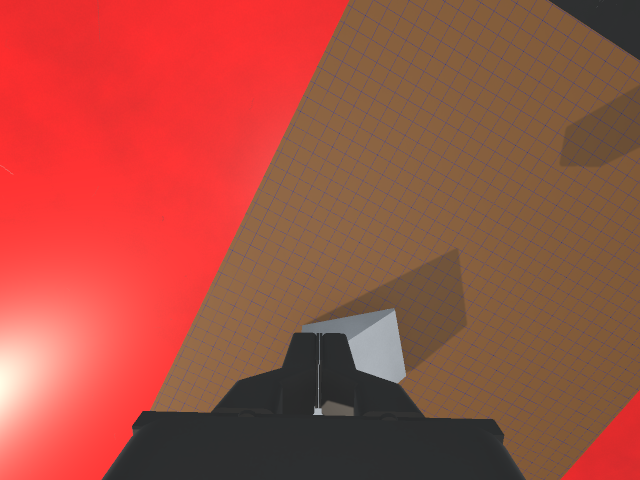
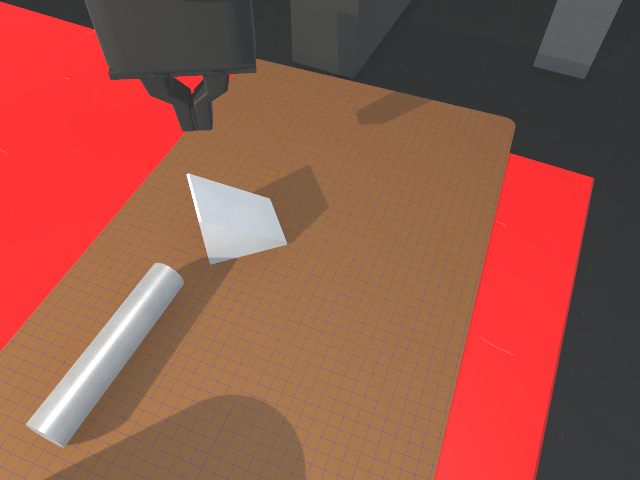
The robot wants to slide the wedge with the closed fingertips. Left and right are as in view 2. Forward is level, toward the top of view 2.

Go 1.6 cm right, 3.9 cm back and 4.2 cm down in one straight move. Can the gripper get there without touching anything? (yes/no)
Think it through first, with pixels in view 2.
Path of the gripper's tip: [197, 122] to [221, 203]
Height above the table: 7.3 cm to 3.1 cm
After 4.0 cm, a finger hits the wedge at [198, 186].
Answer: no
